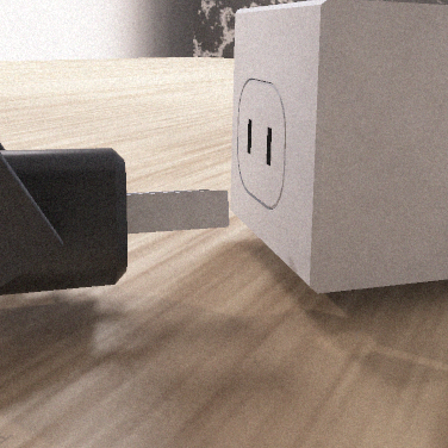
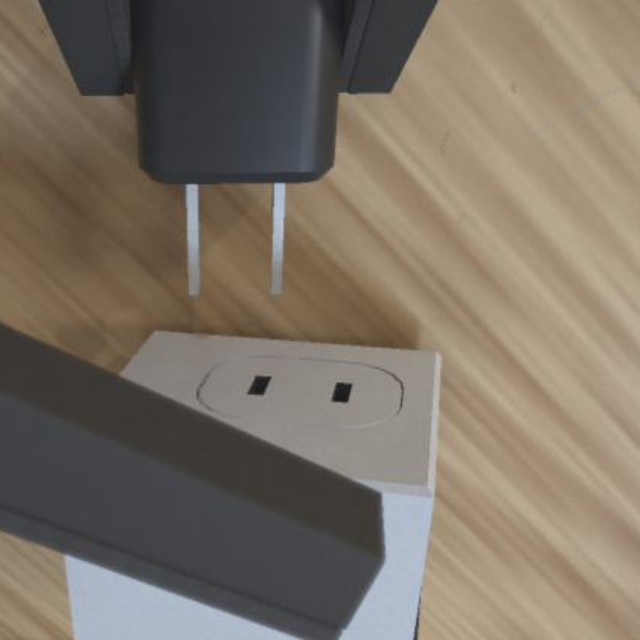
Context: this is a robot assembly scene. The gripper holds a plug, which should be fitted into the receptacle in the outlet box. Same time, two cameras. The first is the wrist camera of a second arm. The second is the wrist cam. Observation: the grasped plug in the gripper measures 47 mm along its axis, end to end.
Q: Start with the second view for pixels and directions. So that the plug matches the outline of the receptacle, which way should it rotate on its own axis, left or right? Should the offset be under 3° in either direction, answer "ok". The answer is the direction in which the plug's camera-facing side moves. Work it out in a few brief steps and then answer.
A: Across its tip, its midline runs from (189, 290) to (279, 289)
Matched to the receptacle, that would run from (190, 287) to (279, 293)
So it's rolled about 13° right
So: Left
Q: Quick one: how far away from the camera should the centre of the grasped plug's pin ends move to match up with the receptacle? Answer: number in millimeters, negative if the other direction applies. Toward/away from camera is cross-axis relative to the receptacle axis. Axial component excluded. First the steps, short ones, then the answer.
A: The second view: tip at (234, 290), receptacle at (300, 388)
The first view: tip at (218, 206), receptacle at (258, 141)
Let g be the gap along the axis, d the offset away from the second view's camera, and s the offset to the right in the second view
s ≈ -10.6 mm
In the second view it looks 14.9 mm out along the axis: 0.92 g + 0.4 d + 0.02 s = 14.9
In the first view it looks 11.7 mm across the axis (down is positive): 1.0 d = 11.7
Solving: g = 11.3 mm, d = 11.7 mm
So: -11.7
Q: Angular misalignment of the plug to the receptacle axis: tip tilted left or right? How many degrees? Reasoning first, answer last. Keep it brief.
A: Tip at (234, 290)
30 mm back along its center line: (236, 75)
If it were straight, that would be at (236, 75)
The difference has a component of 0.0 px left
At about 7.2 px/mm, that's 0.0 / 7.2 = 0.0 mm
Its rear end leans asin(0.0 / 30) = 0° that way
So: 0°
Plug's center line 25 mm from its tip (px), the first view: (74, 215)
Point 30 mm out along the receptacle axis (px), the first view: (107, 144)
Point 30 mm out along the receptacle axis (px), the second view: (310, 181)
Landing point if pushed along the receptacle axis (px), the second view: (234, 358)
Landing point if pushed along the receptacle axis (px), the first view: (277, 203)
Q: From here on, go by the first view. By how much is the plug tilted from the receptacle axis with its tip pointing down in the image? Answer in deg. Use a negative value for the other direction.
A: 0
